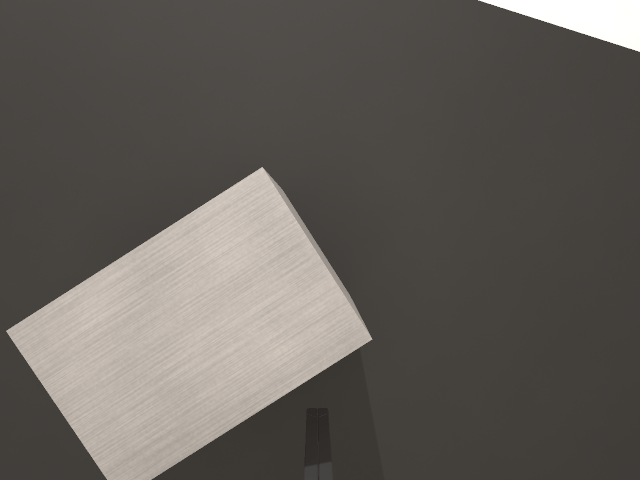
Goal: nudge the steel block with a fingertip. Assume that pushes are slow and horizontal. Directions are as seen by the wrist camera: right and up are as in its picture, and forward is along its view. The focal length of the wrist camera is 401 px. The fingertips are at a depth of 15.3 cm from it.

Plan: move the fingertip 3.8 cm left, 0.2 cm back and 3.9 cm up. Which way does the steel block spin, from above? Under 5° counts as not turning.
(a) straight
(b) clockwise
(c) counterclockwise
b

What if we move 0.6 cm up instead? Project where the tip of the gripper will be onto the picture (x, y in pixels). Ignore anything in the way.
[317, 402]
